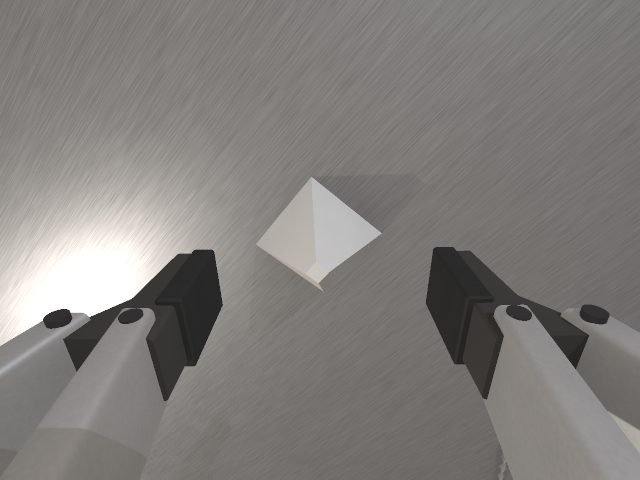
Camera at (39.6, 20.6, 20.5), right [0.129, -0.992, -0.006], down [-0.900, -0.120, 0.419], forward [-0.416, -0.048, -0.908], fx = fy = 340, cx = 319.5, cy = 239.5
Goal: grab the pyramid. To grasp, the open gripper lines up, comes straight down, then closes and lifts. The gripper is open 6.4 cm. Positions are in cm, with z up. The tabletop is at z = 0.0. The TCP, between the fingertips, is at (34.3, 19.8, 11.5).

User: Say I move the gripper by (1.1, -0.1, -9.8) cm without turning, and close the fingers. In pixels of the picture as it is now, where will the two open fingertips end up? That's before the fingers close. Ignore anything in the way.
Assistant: (269, 170) and (385, 168)

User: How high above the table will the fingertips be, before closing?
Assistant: 1.7 cm

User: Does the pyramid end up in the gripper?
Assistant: No

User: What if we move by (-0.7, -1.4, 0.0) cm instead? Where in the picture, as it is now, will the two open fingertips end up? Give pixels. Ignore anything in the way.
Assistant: (264, 302) and (467, 300)

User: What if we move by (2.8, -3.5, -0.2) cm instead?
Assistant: (346, 206) and (575, 203)
